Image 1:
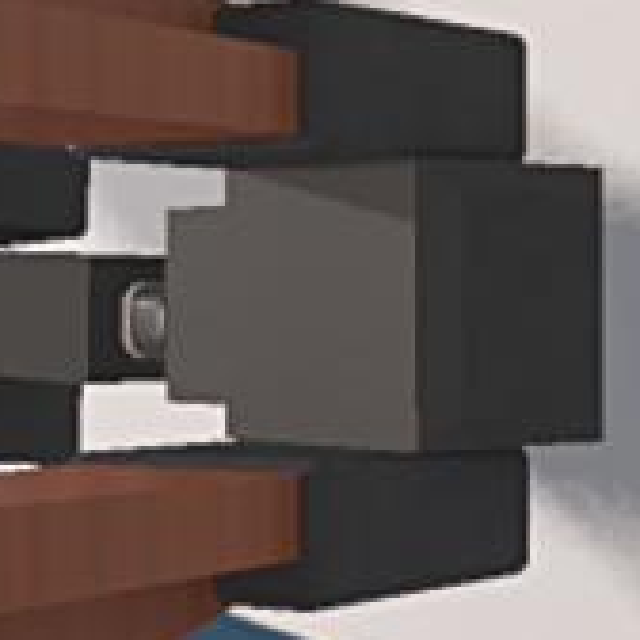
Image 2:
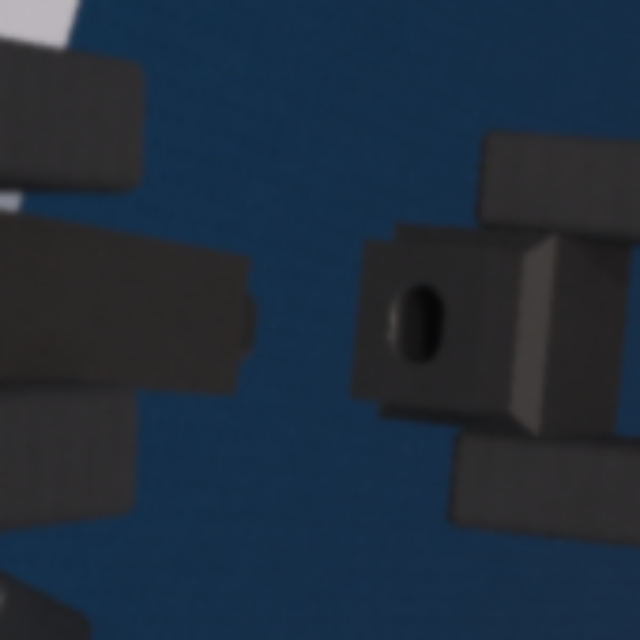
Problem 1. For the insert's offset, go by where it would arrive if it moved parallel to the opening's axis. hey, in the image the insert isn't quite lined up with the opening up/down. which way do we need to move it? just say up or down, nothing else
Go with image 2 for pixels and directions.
up

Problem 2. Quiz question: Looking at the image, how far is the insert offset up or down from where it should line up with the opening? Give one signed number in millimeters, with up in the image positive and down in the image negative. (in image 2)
-0.9 mm

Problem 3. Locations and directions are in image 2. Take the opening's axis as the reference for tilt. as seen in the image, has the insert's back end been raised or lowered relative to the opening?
it's been raised.

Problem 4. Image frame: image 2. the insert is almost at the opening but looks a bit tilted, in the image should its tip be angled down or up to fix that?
its tip should be angled up.

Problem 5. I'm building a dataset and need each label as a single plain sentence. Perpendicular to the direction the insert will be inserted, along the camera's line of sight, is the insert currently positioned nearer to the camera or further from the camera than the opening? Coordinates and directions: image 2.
It is positioned further from the camera.

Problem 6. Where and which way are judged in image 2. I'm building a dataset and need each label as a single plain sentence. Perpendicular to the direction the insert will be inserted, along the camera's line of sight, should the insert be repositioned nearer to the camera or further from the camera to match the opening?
It should be repositioned nearer to the camera.
